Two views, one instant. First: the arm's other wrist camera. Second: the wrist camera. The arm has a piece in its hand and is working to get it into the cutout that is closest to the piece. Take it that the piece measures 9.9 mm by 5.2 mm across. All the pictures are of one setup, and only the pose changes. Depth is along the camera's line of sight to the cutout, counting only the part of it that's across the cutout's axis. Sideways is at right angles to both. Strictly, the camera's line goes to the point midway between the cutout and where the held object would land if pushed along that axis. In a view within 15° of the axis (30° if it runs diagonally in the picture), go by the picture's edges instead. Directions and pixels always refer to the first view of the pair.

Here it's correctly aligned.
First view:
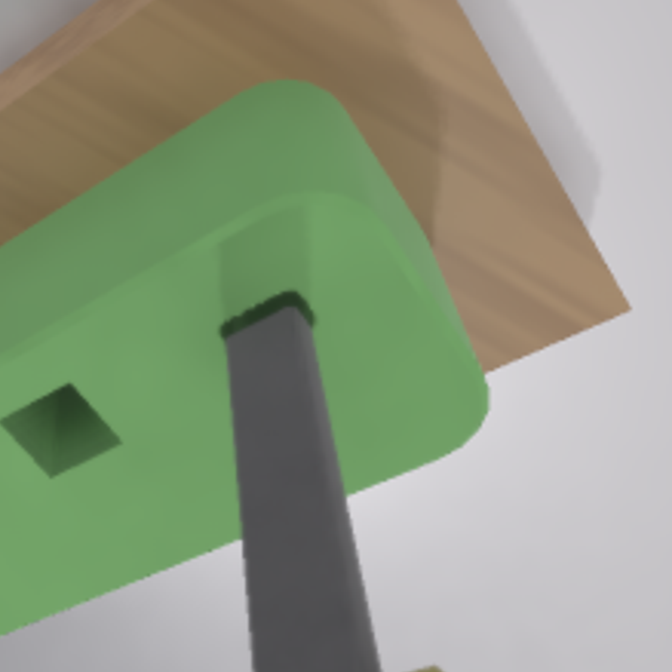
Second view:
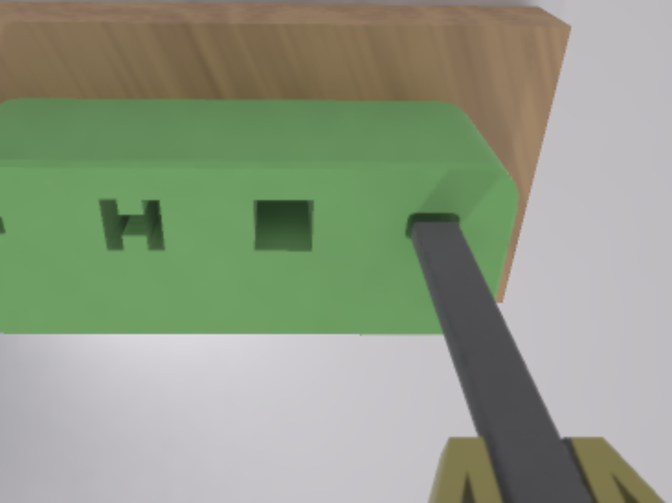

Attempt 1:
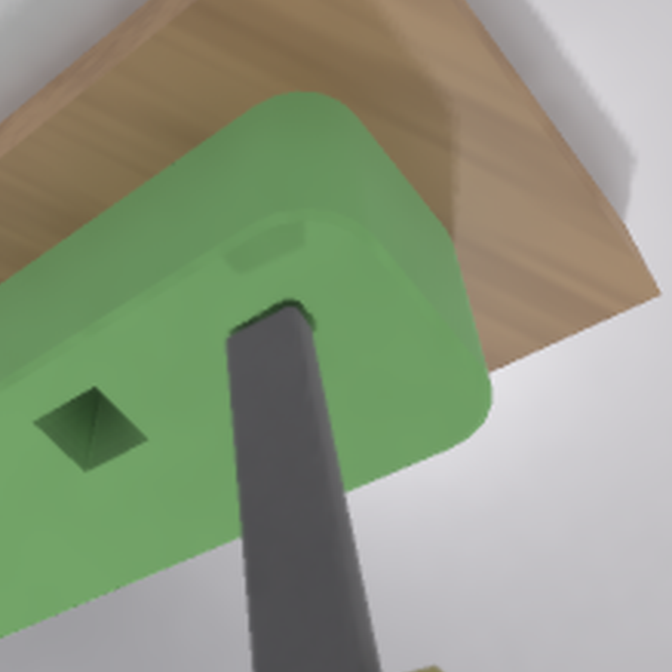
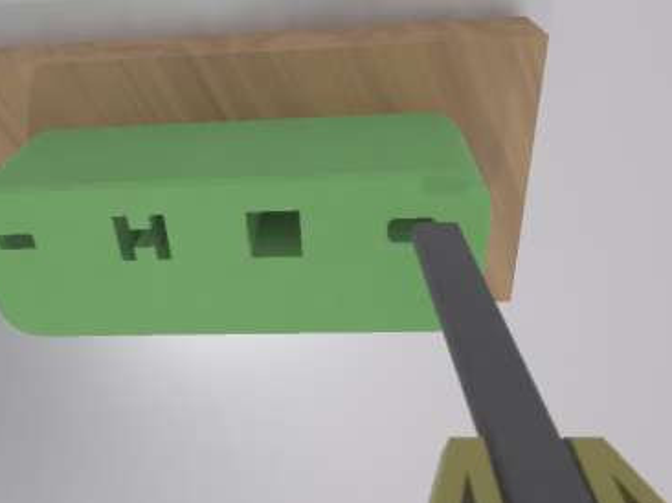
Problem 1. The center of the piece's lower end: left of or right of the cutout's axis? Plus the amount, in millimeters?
0 mm
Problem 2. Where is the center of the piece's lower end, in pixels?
x=268, y=336
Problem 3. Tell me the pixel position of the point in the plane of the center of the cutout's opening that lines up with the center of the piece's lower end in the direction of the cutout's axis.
x=267, y=290
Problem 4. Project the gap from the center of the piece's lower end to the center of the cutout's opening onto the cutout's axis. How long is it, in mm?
11 mm

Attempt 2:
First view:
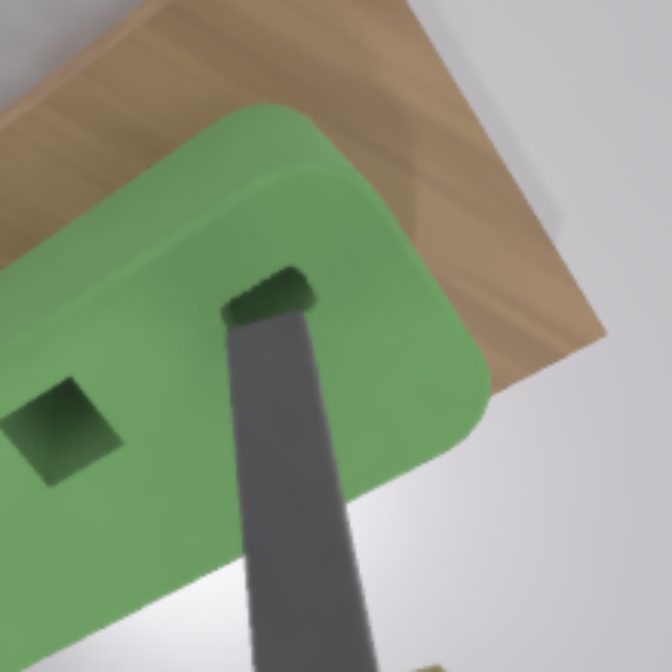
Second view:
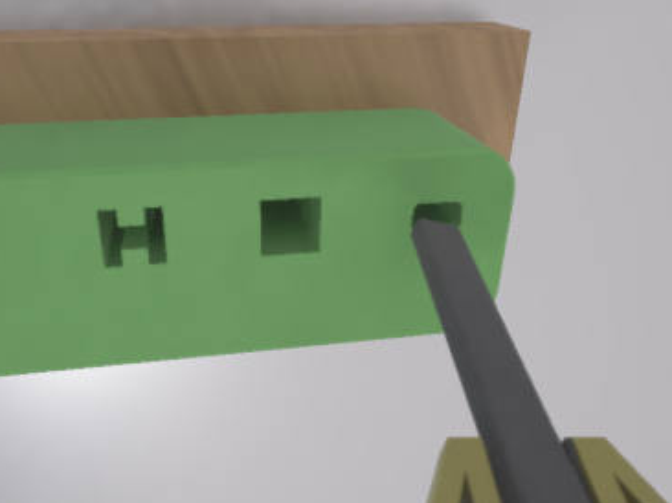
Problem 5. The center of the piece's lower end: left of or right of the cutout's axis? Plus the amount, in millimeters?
1 mm left
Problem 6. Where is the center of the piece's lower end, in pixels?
x=268, y=336
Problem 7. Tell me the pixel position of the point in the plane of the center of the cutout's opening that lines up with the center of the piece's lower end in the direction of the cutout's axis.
x=263, y=325
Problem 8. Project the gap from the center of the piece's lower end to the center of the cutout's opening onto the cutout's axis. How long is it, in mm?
4 mm

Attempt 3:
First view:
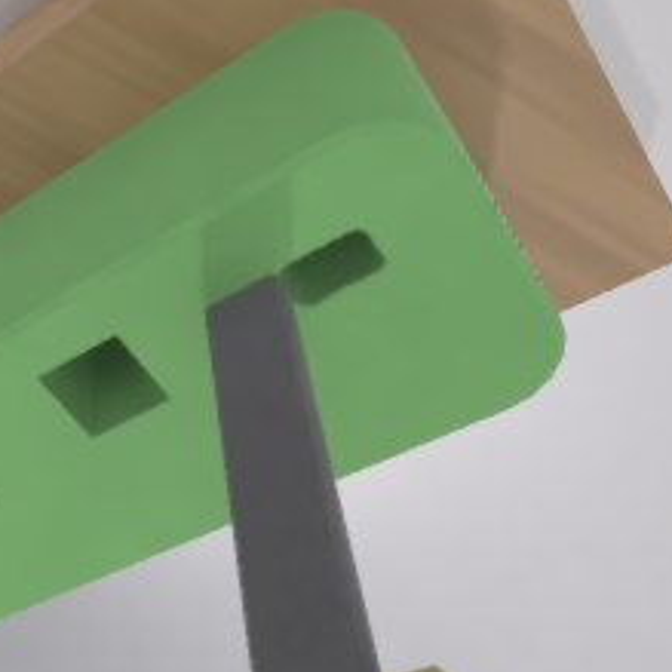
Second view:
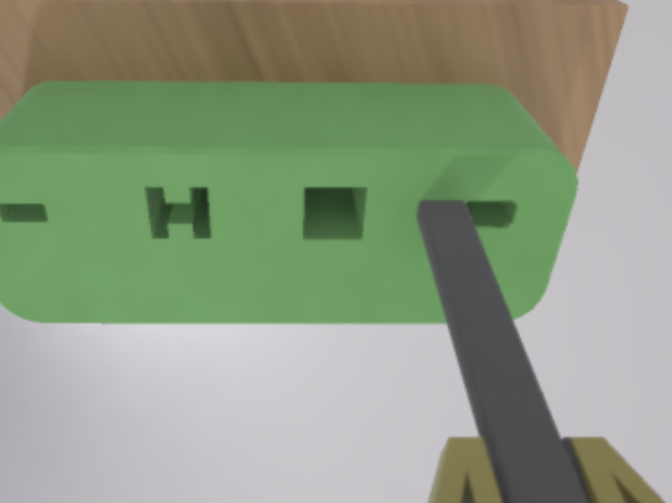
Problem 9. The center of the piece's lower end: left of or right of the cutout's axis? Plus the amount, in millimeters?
10 mm left
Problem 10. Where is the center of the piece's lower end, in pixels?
x=247, y=305
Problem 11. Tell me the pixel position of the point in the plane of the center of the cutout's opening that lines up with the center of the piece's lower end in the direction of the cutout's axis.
x=247, y=303
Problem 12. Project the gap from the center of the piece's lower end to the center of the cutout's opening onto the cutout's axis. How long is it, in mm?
0 mm

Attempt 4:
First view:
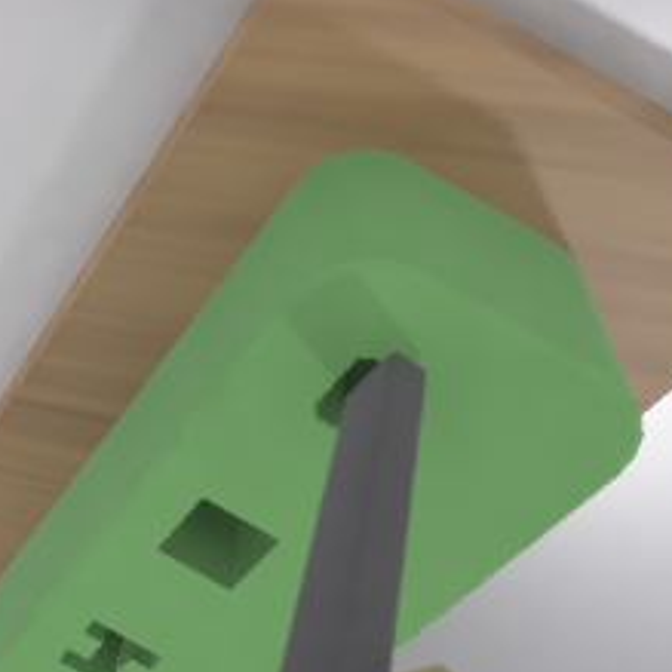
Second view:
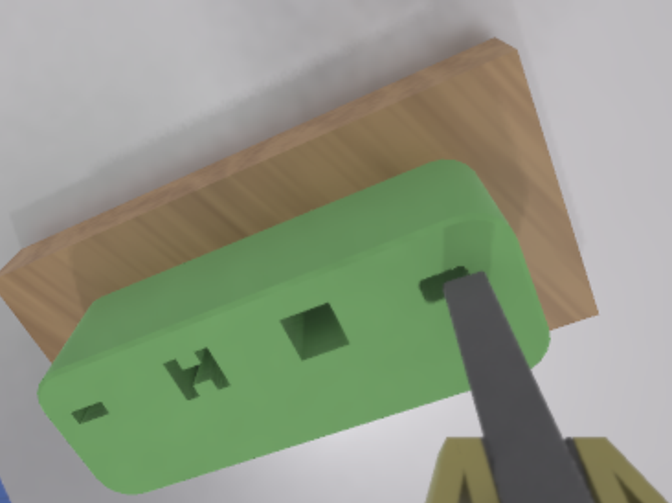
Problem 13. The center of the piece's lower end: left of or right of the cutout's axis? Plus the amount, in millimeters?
3 mm right
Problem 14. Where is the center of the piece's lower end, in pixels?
x=385, y=387
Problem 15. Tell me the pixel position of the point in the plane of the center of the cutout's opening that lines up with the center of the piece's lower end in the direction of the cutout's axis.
x=384, y=378
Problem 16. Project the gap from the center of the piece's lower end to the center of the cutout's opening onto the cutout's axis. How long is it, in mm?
2 mm

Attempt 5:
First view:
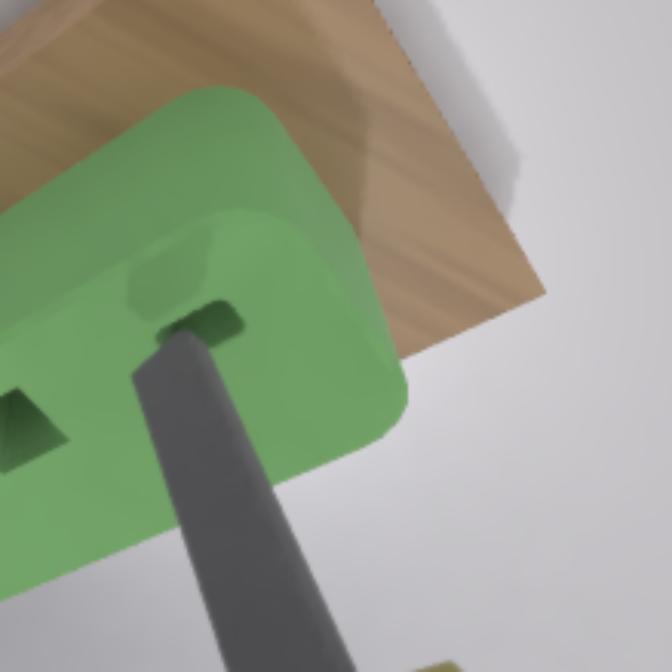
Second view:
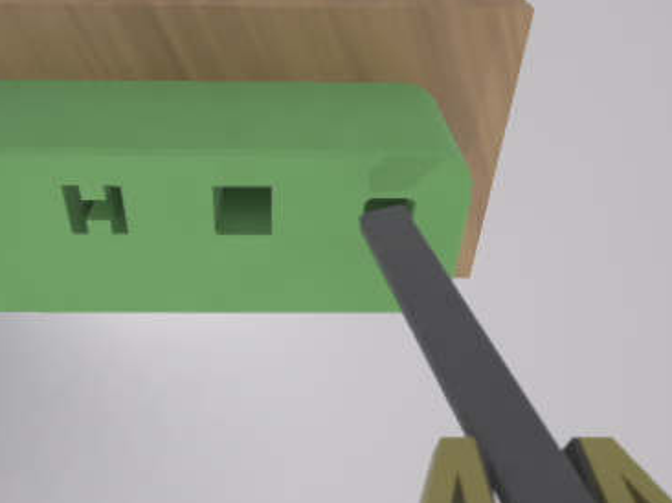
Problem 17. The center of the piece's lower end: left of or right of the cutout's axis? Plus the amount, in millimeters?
4 mm left
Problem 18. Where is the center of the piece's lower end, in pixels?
x=168, y=362
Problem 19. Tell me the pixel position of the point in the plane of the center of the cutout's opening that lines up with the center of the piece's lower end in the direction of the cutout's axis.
x=166, y=326
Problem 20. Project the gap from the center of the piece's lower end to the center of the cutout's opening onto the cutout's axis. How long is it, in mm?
8 mm
